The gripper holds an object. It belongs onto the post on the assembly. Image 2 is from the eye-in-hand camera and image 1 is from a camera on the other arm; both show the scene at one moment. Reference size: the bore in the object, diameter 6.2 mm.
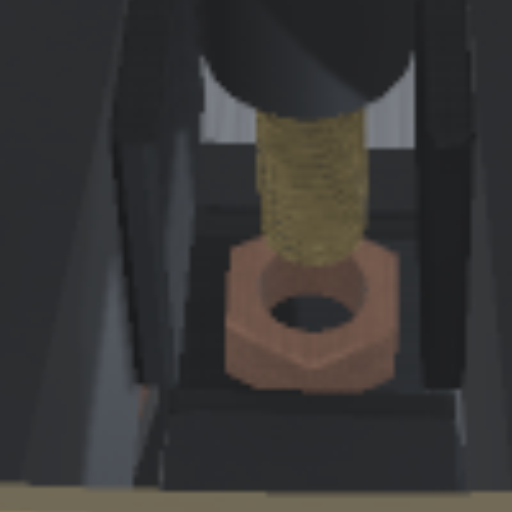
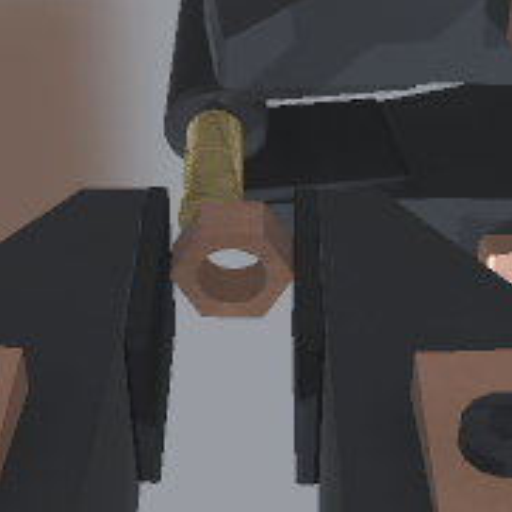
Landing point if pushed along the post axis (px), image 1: [311, 260]
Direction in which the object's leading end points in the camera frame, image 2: [0.00, -0.42, 0.91]
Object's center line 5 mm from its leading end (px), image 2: [231, 276]
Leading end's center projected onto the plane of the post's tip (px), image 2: [233, 223]
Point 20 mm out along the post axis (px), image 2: [199, 379]
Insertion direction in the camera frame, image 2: [0.00, -0.46, 0.89]
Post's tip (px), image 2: [209, 224]
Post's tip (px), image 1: [314, 227]
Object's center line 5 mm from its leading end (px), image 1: [310, 335]
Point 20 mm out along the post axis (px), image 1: [320, 410]
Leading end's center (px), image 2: [233, 242]
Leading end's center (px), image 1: [312, 287]
